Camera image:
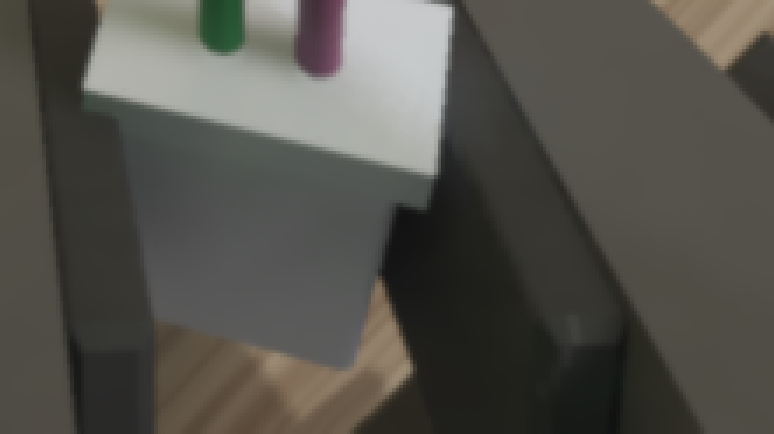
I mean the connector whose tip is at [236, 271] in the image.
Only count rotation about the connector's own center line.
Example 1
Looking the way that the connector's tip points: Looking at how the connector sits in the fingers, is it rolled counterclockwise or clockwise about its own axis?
Clockwise
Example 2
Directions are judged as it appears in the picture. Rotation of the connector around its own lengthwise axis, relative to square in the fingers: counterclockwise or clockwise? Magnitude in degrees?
18° clockwise
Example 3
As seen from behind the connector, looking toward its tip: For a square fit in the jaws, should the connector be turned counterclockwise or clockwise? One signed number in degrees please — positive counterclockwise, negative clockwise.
18
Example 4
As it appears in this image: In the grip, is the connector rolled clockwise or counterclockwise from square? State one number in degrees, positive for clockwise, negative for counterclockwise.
18
